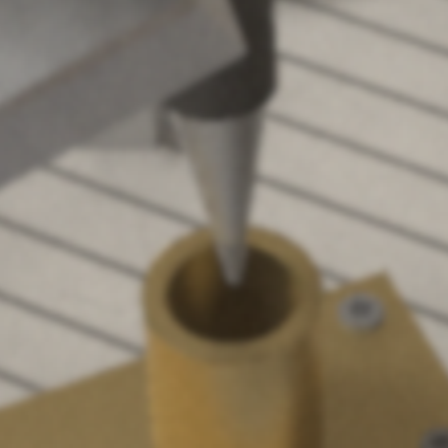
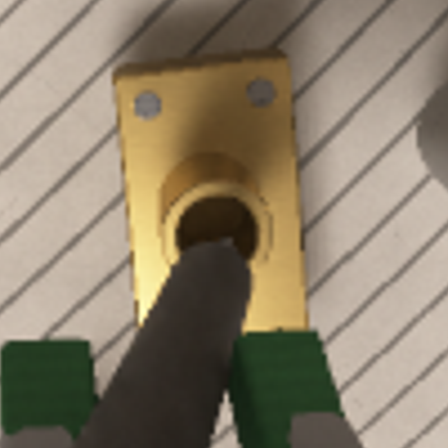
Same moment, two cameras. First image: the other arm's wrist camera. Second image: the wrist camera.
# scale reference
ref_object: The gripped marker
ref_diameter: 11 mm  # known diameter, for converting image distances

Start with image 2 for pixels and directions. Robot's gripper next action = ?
Tilt the gripped marker's rear end 9° right and 3° away from the camera, pivoting on its leading end. Move the gripped marker 1.2 mm left. Then guide it straight in.
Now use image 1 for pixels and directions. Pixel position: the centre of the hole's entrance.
(232, 289)
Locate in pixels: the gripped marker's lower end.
(235, 279)
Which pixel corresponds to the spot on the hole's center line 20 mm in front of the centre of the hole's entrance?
(225, 146)
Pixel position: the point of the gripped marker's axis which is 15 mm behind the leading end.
(223, 153)
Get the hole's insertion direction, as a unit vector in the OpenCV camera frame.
[-0.02, 0.62, 0.78]
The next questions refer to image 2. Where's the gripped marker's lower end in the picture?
(227, 241)
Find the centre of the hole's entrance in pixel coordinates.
(217, 236)
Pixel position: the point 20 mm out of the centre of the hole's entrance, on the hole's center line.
(227, 272)
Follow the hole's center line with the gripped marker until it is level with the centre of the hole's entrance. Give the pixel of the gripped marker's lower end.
(225, 236)
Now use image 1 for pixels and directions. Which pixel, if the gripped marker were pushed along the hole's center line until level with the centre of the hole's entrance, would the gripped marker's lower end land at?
(236, 299)
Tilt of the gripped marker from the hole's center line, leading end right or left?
Right
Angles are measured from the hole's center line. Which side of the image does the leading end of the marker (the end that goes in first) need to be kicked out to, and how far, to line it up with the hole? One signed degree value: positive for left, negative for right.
2°
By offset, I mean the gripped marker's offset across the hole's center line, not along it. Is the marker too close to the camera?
Yes.
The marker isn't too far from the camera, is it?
No, it isn't.
